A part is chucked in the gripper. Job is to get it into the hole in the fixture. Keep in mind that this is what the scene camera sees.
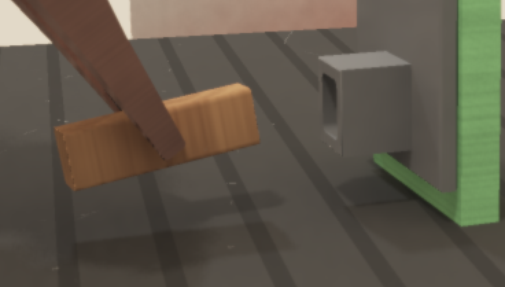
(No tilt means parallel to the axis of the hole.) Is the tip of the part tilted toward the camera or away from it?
away
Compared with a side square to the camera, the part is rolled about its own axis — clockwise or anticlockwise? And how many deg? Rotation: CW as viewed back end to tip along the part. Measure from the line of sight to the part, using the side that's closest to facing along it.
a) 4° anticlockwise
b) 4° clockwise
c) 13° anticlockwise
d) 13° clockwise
d
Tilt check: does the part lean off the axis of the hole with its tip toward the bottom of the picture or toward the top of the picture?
Up
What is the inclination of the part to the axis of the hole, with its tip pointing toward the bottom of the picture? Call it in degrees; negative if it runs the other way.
-8
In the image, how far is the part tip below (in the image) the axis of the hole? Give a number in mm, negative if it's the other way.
0
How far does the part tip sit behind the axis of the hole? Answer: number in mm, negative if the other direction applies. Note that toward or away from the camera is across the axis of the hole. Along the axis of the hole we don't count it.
3
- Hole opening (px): [329, 106]
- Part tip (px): [248, 113]
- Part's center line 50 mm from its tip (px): [80, 155]
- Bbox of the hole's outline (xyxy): [321, 71, 337, 141]
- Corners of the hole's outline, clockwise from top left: [321, 71], [336, 80], [337, 141], [323, 130]
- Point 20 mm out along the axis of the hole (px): [263, 112]
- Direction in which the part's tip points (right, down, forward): [0.90, -0.25, 0.35]
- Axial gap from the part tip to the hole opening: 24 mm
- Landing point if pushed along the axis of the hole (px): [326, 106]
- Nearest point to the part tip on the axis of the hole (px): [251, 113]
